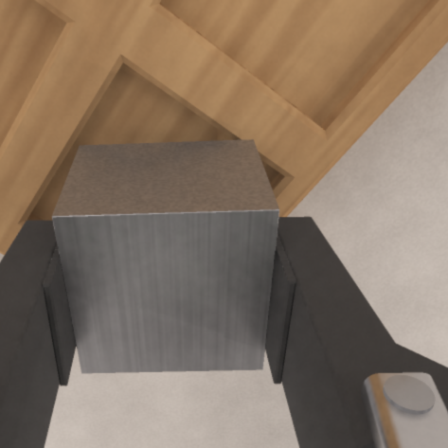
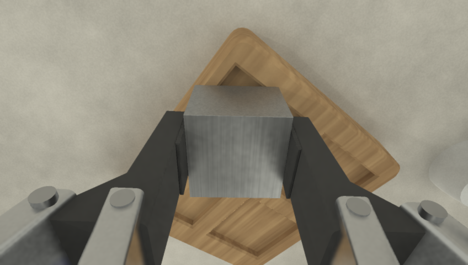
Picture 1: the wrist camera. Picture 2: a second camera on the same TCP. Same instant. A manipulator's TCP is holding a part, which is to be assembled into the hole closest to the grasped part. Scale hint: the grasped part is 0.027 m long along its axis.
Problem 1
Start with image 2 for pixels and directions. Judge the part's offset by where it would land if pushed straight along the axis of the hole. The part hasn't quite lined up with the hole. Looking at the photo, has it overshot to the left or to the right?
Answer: It has overshot to the left.

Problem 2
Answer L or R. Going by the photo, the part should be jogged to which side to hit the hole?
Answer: R

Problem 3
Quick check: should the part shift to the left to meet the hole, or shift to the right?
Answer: It should shift to the right.

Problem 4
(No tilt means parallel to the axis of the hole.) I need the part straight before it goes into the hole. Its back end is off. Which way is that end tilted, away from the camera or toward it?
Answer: Toward the camera.

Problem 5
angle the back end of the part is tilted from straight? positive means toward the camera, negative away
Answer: +2°

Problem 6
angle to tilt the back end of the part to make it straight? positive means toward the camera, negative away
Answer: -2°

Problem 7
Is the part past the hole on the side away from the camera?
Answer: No
